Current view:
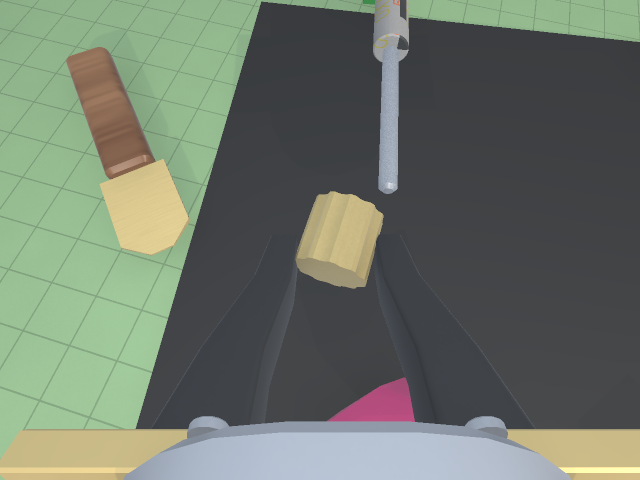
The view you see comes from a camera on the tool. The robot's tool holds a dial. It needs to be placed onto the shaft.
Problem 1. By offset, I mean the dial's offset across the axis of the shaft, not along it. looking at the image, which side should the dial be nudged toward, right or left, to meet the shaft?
right

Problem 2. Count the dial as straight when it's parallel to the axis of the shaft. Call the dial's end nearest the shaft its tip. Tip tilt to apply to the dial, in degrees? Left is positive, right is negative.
+12°

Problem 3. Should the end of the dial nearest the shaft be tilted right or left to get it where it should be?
left
